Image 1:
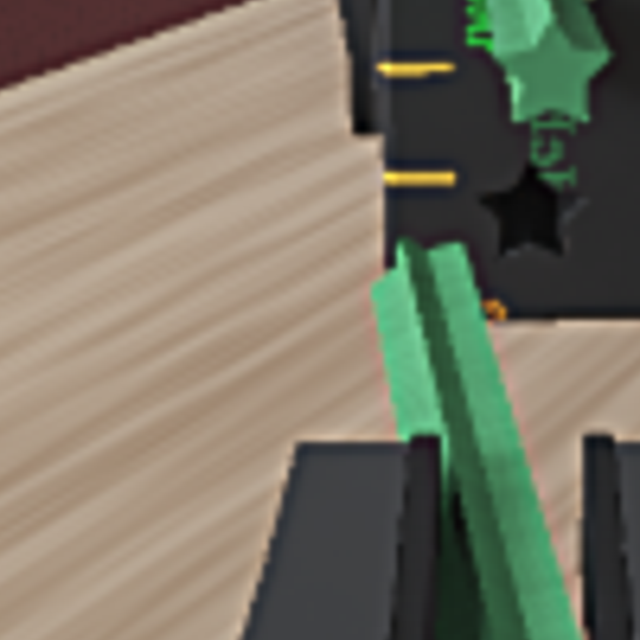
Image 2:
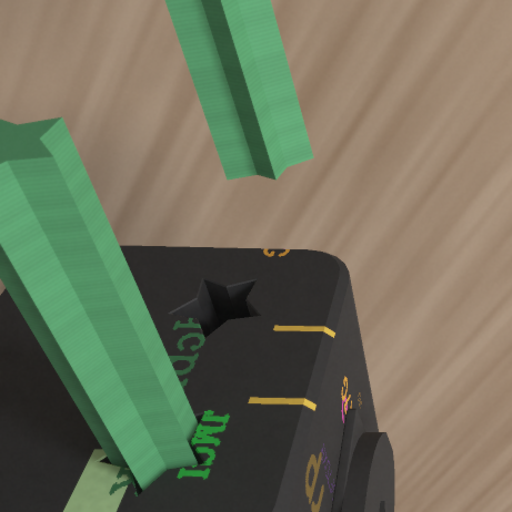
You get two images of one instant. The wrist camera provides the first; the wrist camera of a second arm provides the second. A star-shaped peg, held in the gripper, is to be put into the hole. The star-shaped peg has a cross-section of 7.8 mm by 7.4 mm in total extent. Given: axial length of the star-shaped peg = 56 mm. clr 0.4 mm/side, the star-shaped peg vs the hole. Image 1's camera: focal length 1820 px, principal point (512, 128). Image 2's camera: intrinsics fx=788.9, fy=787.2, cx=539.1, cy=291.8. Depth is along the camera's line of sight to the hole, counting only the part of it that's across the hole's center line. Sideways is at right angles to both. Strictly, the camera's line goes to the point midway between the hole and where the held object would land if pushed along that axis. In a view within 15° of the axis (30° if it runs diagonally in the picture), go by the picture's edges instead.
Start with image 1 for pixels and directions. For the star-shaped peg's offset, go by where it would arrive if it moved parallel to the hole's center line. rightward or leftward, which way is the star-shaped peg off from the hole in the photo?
leftward
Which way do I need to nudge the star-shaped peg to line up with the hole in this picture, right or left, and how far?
Right, 9.2 mm
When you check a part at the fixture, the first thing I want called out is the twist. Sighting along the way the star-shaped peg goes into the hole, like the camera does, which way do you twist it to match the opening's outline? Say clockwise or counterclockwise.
clockwise
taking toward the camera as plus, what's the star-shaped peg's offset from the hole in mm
+0.7 mm
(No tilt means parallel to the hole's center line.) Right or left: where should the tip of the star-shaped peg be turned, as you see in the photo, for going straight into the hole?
right
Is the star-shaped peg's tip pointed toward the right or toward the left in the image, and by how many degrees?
Toward the left, 7°
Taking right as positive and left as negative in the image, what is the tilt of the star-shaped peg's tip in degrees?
-7°
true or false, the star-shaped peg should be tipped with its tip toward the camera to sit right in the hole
false
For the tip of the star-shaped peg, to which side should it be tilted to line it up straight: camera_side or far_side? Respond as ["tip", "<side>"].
["tip", "far_side"]
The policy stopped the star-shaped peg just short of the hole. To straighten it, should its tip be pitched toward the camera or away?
Its tip should be pitched away from the camera.
